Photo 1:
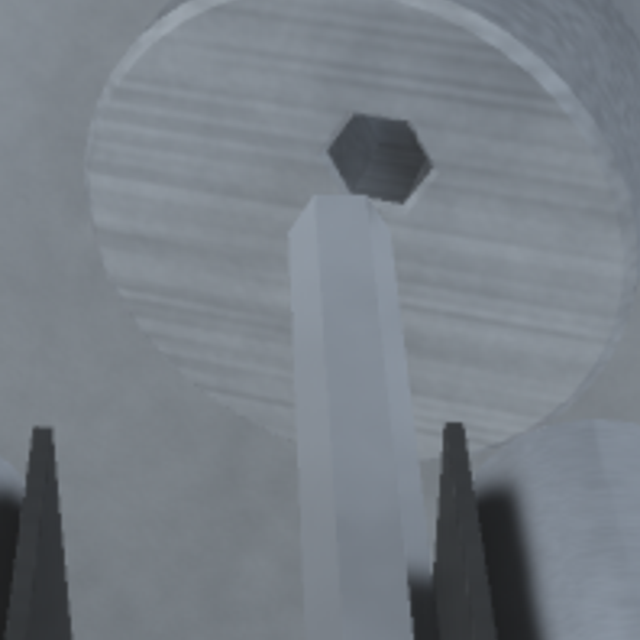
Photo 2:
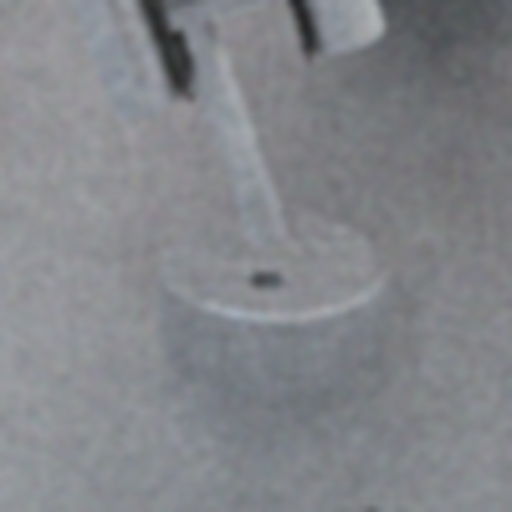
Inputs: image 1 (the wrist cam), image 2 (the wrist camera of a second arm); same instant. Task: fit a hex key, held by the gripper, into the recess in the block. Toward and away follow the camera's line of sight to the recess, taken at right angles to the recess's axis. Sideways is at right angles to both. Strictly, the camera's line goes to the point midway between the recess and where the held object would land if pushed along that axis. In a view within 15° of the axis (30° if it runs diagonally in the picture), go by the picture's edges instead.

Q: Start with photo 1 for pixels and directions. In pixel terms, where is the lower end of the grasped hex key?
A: (339, 228)
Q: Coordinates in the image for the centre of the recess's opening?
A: (377, 163)
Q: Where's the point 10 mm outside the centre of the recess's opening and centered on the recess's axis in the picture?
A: (336, 243)
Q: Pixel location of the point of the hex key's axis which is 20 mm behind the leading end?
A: (355, 424)
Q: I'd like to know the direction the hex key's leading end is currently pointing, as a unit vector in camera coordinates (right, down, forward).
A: [-0.02, -0.52, 0.86]
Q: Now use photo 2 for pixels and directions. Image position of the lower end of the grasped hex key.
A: (270, 239)
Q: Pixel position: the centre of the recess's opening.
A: (266, 278)
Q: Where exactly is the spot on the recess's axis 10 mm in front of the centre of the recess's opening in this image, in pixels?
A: (267, 225)
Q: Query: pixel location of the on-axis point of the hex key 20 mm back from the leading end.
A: (233, 137)
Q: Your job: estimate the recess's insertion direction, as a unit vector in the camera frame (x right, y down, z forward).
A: [-0.06, 0.86, 0.51]
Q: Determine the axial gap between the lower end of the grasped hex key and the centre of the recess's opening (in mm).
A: 7.0
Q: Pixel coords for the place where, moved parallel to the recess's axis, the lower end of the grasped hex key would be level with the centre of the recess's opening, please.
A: (269, 275)
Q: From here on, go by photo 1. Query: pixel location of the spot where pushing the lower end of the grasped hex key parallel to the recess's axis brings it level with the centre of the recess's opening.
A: (367, 174)
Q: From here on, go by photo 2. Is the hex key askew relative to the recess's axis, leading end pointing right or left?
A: right
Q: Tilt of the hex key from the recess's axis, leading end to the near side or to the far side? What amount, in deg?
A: 3 degrees to the far side
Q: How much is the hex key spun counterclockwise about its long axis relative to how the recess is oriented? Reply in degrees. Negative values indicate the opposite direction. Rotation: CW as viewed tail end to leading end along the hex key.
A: 0
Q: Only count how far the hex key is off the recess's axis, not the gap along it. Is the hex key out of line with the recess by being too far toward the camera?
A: No
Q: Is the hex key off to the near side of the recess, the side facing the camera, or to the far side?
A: far
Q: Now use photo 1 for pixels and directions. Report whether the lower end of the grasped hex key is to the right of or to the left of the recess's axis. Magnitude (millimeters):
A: 0.3 mm left
